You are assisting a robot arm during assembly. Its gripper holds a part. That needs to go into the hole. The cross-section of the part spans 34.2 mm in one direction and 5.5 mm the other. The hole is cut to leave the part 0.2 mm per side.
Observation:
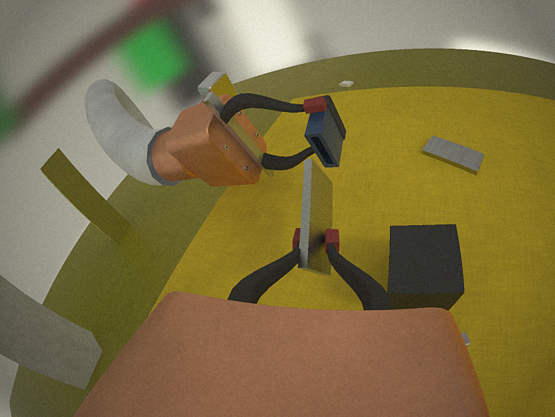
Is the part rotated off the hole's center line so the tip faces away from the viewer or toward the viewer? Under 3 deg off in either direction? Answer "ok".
ok
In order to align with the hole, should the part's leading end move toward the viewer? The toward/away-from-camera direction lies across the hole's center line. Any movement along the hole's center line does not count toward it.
No
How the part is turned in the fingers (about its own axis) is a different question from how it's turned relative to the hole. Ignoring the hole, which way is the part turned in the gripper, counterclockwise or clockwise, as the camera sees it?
It's turned counterclockwise in the gripper.
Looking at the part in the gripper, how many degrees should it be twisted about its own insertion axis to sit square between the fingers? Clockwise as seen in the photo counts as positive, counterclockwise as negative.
24°
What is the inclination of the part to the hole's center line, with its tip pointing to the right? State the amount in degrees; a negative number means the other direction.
-10
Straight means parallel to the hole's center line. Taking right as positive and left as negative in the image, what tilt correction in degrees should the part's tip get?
10°
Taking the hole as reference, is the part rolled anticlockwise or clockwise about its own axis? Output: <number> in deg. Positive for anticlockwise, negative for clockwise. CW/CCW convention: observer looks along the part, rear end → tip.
3
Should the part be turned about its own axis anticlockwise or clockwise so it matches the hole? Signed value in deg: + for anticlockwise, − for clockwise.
-3
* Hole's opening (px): (322, 152)
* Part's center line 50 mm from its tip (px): (317, 243)
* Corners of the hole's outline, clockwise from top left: (310, 137), (317, 137), (333, 164), (327, 165)
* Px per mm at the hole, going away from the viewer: 0.8
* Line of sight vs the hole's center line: 55 deg
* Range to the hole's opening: 17.6 cm
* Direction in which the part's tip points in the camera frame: [0.09, -0.93, 0.37]
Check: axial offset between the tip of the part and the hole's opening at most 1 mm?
No
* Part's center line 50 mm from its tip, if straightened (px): (303, 241)
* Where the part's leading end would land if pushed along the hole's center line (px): (324, 148)
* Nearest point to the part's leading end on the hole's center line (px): (317, 175)
